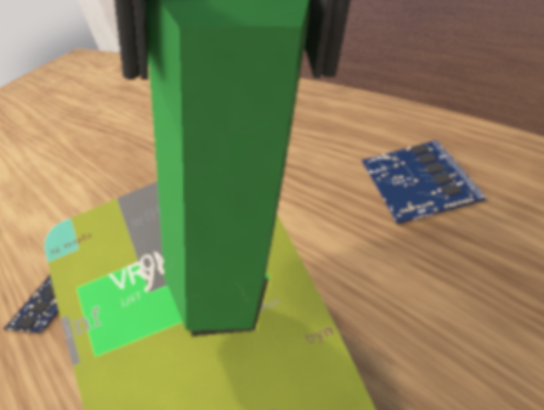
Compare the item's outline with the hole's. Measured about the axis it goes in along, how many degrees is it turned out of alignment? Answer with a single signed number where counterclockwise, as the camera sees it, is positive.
+2 degrees

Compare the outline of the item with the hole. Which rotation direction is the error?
Counterclockwise

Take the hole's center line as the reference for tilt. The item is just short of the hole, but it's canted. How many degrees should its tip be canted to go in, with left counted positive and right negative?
-12°

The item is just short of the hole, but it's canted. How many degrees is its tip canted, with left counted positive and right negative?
+12°

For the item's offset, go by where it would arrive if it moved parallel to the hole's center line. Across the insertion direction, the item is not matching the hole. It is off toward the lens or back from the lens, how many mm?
Toward the lens, 6.2 mm.

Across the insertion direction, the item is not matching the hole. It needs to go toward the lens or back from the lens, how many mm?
Back from the lens, 6.2 mm.
